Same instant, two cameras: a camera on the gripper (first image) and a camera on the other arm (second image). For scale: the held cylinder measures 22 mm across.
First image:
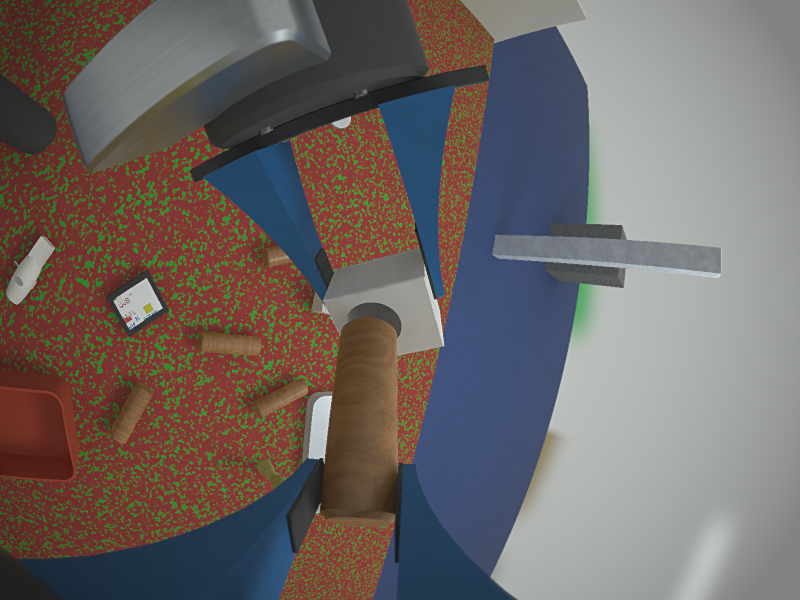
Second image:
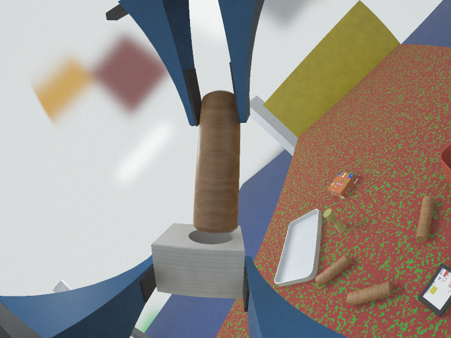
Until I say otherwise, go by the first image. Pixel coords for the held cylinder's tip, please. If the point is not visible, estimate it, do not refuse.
(369, 332)

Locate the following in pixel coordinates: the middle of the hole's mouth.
(373, 326)

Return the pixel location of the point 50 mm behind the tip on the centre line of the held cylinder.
(361, 455)

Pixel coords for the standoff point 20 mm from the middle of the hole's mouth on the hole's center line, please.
(368, 360)

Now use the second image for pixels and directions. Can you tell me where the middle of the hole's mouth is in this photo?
(211, 235)

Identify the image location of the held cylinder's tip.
(215, 230)

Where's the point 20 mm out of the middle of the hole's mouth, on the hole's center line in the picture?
(211, 195)

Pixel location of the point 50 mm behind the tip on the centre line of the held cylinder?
(219, 132)

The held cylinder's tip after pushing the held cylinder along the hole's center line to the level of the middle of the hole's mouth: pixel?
(215, 235)

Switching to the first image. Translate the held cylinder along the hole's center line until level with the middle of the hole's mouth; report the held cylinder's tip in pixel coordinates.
(369, 328)

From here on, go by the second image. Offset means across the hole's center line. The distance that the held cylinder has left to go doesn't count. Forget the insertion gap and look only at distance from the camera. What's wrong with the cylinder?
Too far from the camera.

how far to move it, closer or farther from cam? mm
closer, 0.8 mm

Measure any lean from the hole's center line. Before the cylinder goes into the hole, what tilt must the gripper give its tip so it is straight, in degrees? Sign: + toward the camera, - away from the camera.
-11°

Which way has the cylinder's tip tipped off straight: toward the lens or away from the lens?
Toward the lens, by 11°.

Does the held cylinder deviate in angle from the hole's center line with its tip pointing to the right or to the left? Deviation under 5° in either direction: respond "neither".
neither

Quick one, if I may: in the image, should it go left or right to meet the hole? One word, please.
left

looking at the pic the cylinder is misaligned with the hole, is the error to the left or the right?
to the right

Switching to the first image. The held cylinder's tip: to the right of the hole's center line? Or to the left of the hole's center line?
Left
